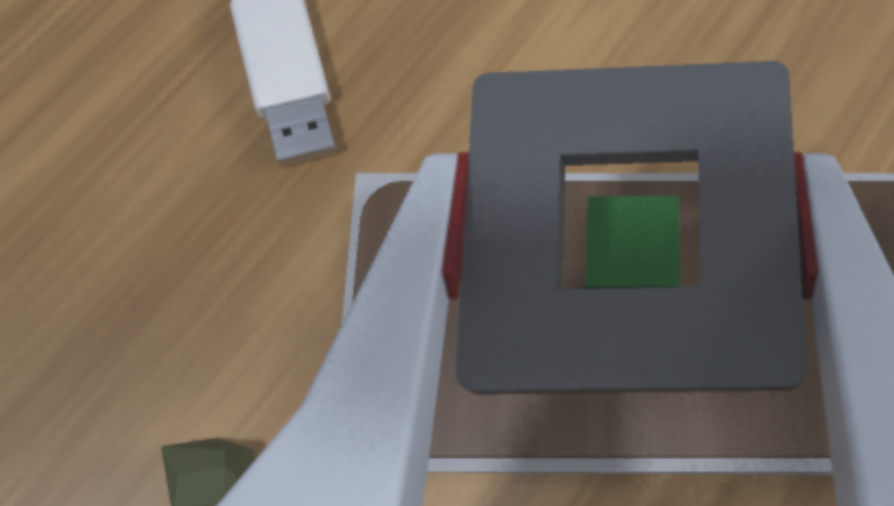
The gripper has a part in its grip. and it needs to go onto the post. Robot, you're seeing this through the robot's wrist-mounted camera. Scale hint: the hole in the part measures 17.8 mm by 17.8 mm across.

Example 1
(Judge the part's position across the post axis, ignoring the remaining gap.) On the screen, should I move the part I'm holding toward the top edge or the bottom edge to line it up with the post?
top

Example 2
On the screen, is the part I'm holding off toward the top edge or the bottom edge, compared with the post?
bottom

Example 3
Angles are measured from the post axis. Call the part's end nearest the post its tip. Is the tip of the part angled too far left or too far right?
Too far right

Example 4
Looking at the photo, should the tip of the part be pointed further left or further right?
It should be pointed further left.

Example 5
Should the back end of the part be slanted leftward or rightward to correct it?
It should be slanted rightward.
